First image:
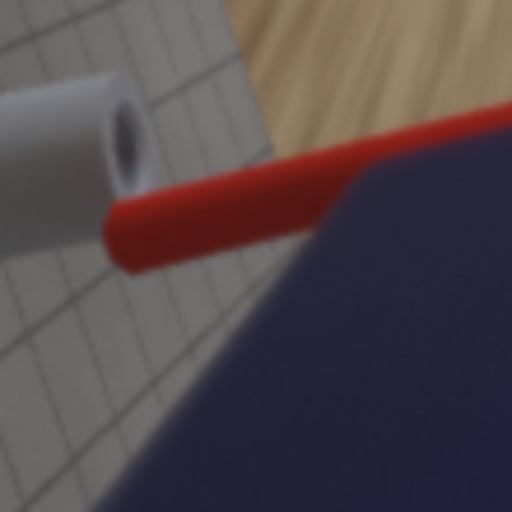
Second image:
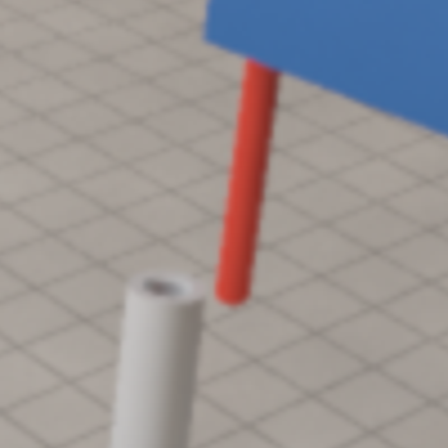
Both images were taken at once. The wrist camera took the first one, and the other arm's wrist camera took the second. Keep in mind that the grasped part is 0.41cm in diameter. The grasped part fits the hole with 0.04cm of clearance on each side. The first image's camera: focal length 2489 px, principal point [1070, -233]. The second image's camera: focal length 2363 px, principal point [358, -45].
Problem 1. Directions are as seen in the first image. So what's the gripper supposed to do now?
Tilt the grasped part's tail end 2.8° down in the image and 5.5° away from the camera, pivoting on its tip. Shift the grasped part 4.6 mm up in the image and 6.5 mm away from the camera. Then push it straight in.
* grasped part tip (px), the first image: [113, 241]
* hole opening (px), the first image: [131, 151]
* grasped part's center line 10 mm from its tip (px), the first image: [292, 196]
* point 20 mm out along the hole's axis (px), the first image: [483, 81]
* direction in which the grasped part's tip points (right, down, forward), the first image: [-0.97, 0.25, 0.01]
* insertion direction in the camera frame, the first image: [-0.98, 0.19, -0.08]
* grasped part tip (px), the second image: [231, 300]
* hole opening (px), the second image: [167, 286]
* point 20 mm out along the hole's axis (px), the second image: [185, 124]
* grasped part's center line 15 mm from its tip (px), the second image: [247, 185]
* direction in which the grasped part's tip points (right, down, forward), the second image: [-0.14, 0.92, 0.36]
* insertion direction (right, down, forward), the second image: [-0.12, 0.96, 0.26]
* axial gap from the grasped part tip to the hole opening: 0.3 mm
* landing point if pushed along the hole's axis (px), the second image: [231, 302]
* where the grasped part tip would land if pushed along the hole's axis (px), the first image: [108, 242]
